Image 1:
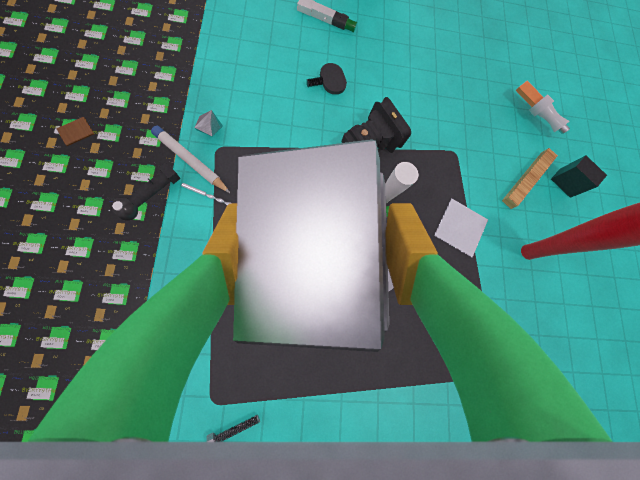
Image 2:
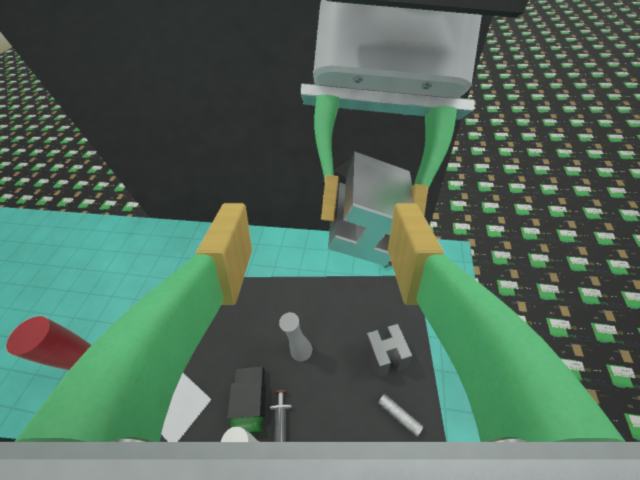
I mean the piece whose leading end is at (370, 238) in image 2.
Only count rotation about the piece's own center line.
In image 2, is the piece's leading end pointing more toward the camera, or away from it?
toward
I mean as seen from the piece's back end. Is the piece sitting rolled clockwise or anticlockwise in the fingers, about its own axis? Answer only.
anticlockwise
